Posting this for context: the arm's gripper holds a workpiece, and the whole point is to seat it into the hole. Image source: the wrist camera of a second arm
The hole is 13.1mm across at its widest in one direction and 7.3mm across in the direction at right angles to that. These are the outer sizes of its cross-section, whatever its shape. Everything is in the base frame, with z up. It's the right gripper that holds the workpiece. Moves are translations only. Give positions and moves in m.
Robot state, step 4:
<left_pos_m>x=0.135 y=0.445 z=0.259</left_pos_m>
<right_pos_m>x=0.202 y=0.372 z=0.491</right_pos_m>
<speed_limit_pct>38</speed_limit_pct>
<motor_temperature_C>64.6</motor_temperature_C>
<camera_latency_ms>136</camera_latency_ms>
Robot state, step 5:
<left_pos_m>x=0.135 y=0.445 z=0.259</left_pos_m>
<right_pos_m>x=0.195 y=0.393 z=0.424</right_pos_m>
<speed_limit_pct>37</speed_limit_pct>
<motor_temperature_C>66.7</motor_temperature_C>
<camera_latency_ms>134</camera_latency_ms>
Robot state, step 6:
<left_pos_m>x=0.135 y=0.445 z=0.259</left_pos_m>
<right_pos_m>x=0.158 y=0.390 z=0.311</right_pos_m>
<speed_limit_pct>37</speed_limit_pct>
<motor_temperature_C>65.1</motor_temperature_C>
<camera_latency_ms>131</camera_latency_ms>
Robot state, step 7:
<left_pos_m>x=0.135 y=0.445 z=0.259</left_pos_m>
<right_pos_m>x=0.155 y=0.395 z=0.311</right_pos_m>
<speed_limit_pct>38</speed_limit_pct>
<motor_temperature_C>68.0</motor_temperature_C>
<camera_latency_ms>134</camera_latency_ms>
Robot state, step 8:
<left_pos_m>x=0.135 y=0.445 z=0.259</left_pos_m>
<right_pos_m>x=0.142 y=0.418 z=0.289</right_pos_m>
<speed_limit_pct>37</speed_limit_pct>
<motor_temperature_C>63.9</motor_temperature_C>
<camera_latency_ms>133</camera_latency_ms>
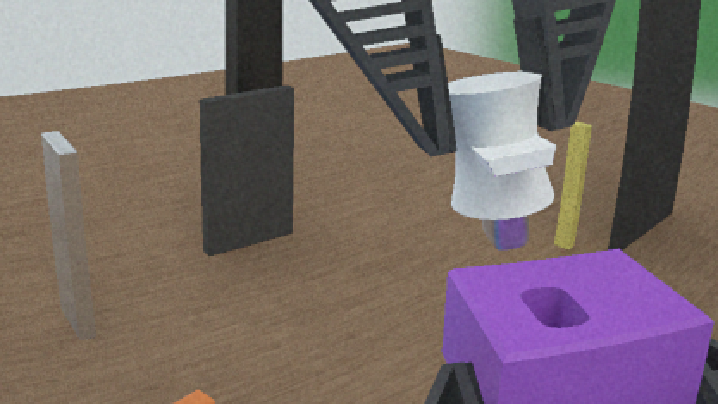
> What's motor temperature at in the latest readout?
63.9 C
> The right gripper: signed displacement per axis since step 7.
x=-0.013 y=0.023 z=-0.022
